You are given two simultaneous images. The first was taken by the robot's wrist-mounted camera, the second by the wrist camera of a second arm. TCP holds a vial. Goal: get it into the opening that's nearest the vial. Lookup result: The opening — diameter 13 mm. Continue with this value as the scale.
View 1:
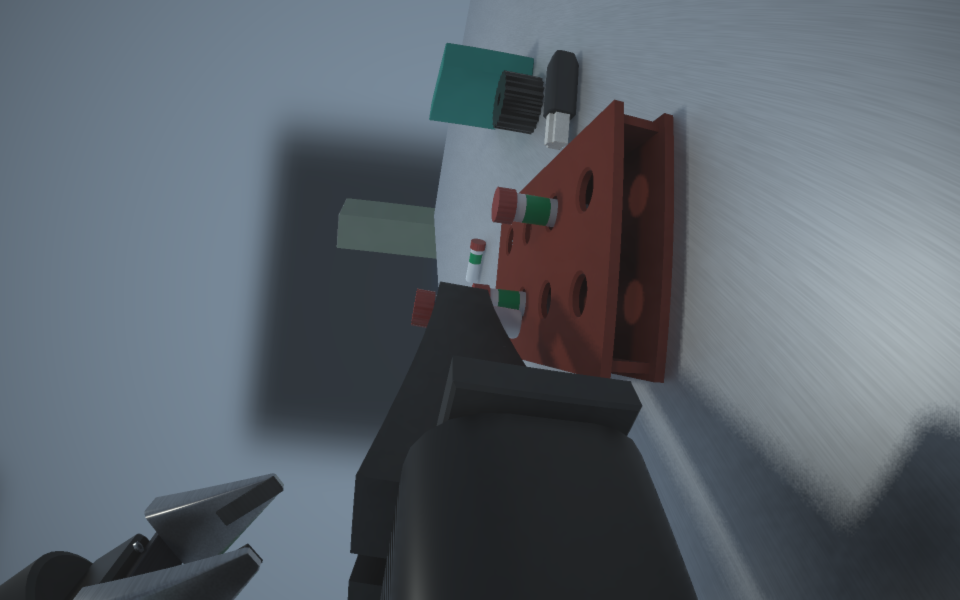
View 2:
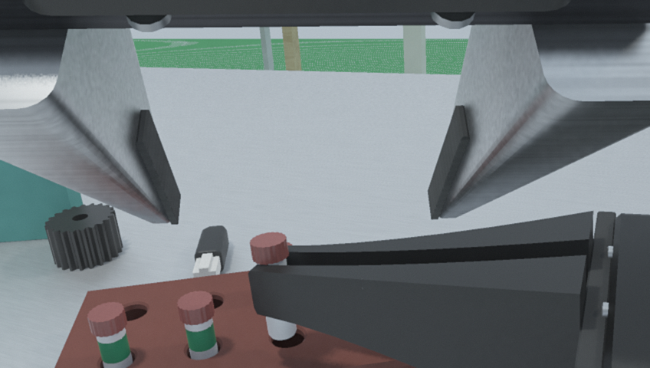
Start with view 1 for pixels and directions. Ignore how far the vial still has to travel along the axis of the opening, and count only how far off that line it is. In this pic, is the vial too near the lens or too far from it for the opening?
Too far
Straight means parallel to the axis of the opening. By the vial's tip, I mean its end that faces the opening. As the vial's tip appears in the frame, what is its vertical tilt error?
Tip tilted down
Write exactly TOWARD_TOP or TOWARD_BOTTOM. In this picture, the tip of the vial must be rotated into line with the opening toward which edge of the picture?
TOWARD_TOP
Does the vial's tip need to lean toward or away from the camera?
It needs to lean away from the camera.
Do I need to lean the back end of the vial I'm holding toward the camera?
Yes.
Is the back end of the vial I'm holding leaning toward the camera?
No.
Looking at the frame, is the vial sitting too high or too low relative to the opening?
Too low
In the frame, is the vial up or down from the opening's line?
It's down from the line in the frame.
